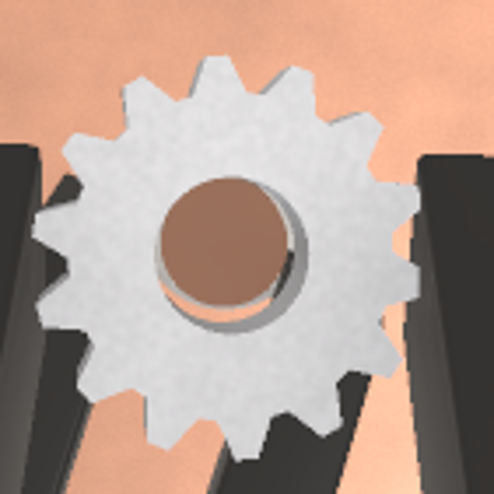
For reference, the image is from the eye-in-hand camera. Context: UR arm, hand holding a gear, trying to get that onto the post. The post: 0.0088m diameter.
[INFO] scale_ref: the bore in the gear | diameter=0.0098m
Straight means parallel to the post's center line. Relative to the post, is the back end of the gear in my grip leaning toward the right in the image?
Yes
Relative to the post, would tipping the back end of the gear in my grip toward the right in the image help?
No
